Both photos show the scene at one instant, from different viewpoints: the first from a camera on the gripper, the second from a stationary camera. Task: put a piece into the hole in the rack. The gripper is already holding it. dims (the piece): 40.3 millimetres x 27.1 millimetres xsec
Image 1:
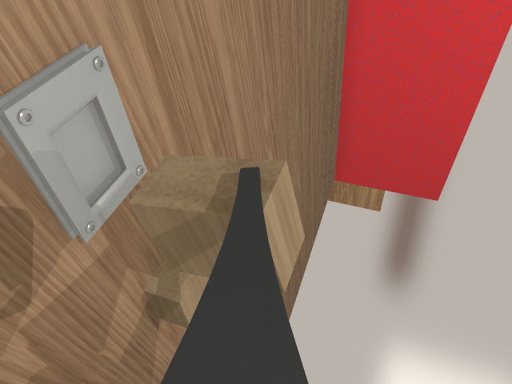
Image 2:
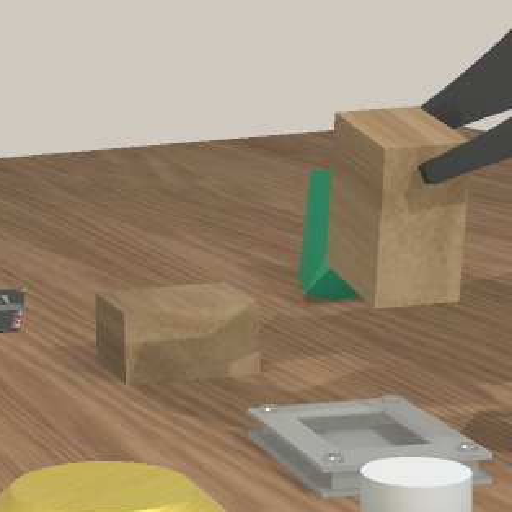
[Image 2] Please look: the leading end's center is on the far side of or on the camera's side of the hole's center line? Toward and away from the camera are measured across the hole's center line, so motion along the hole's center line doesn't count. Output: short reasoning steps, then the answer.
Image 2: leading end at (390, 282), hole at (361, 427)
Image 1: leading end at (169, 214), hole at (95, 154)
Let g be the gap along the axis, d the offset away from image 2's camera, and s the offset to the right in image 2
s ≈ 9.0 mm
In image 2 it looks 45.8 mm out along the axis: 0.97 g + 0.26 d = 45.8
In image 1 it looks 17.5 mm across the axis (down is positive): 0.9 d + 0.44 s = 17.5
Solving: g = 43.2 mm, d = 15.0 mm
Answer: far side
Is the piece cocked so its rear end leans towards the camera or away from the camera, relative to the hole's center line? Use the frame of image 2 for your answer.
towards
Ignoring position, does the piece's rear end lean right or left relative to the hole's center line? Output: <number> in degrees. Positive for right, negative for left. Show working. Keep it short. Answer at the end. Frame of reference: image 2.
Leading end at (390, 282)
50 mm back along its center line: (401, 129)
If it were straight, that would be at (391, 124)
The difference has a component of 10.3 px right
At about 3.37 px/mm, that's 10.3 / 3.37 = 3.1 mm
Its rear end leans asin(3.1 / 50) = 4° that way, so its leading end points left
Answer: 4
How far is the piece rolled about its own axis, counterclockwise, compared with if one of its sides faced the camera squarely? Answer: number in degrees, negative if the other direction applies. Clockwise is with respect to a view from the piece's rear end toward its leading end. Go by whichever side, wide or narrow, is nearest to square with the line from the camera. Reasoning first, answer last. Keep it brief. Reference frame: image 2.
Across its leading end, its midline runs from (349, 285) to (431, 278)
Square to the camera, that would run from (346, 279) to (435, 285)
So it's rolled about 24° counterclockwise
Answer: 24
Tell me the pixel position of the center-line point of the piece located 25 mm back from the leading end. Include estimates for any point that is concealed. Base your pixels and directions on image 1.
(221, 221)
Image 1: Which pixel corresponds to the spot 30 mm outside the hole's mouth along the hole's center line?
(152, 166)
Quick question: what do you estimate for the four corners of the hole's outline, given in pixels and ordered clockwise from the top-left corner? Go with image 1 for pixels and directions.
(51, 134), (98, 96), (128, 169), (92, 209)
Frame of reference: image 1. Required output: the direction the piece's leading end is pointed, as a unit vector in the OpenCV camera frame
[-0.90, -0.08, 0.42]
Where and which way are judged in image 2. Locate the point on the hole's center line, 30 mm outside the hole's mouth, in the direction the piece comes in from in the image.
(361, 334)
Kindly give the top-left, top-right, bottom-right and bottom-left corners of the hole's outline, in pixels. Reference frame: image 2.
(294, 414), (380, 407), (432, 441), (340, 448)
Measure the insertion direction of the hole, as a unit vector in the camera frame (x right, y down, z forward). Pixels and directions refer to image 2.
[0.05, 0.98, 0.20]
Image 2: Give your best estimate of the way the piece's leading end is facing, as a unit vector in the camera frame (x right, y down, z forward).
[0.03, 0.93, 0.36]
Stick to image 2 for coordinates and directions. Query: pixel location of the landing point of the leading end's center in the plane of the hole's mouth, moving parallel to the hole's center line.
(390, 415)
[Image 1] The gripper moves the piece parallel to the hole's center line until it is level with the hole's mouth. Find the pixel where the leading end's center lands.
(84, 192)
